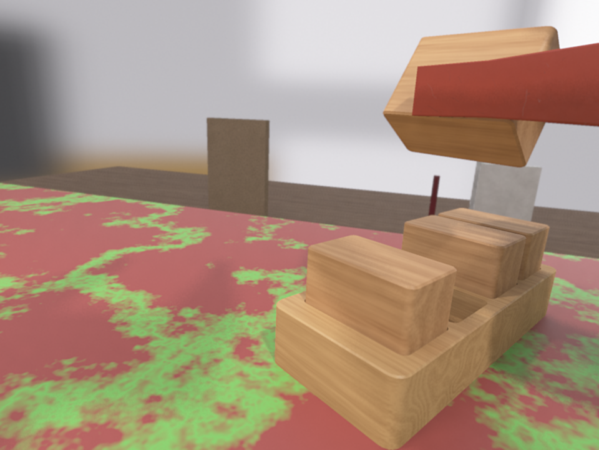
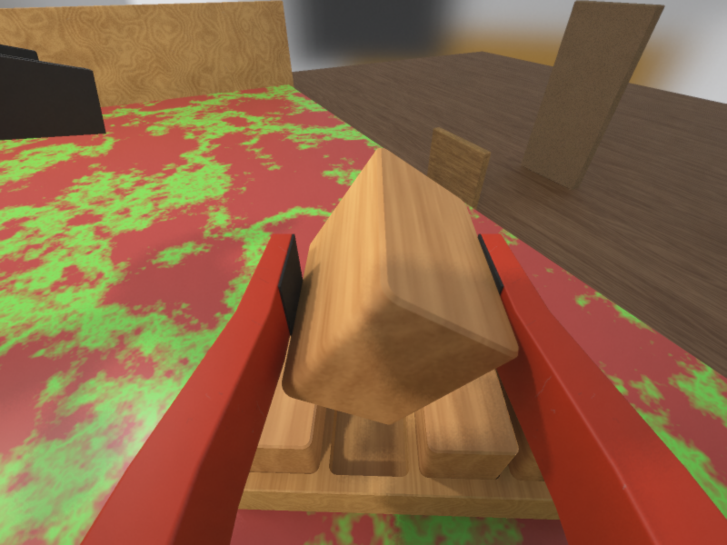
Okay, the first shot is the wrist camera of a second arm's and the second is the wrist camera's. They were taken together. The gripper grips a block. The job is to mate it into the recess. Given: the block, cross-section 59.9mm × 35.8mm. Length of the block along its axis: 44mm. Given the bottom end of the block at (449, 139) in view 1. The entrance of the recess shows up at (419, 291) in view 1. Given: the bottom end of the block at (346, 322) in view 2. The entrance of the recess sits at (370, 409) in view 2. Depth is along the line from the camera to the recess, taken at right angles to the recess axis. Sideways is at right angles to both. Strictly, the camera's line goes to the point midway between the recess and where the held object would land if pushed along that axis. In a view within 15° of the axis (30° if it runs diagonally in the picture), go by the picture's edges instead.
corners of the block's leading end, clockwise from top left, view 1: (381, 113), (509, 122), (524, 168), (408, 151)
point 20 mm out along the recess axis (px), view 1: (423, 256)
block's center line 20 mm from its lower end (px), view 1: (467, 102)
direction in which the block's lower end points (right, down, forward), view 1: [-0.46, 0.88, -0.12]
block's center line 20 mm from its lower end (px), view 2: (382, 287)
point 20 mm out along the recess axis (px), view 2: (370, 390)
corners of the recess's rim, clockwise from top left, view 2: (339, 358), (402, 359), (410, 477), (328, 474)
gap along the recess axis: 81.5 mm
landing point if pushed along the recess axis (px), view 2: (353, 427)
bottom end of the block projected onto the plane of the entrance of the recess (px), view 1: (426, 301)

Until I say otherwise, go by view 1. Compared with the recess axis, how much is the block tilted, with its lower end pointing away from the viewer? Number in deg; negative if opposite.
-29.7

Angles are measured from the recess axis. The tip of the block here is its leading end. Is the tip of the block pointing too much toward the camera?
Yes

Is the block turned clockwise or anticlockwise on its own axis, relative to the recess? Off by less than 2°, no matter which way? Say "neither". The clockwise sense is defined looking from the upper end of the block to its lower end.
neither

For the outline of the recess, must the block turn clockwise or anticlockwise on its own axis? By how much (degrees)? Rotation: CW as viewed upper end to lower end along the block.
1.6° clockwise

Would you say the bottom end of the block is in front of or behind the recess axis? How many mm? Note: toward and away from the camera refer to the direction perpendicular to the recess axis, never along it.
11.7 mm in front

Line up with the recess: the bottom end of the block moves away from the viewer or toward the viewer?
away

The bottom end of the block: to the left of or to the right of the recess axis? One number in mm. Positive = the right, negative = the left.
4.4

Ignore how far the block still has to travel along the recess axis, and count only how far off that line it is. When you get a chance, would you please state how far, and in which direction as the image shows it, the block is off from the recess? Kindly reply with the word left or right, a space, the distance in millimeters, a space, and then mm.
right 4.4 mm

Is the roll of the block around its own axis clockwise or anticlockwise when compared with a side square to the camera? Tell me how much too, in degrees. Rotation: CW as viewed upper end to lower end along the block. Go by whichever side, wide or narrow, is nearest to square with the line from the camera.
29.8° clockwise

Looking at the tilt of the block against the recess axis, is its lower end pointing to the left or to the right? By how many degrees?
16.3° left

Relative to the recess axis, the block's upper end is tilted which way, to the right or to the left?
right

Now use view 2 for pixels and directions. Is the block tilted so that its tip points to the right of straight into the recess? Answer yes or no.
no
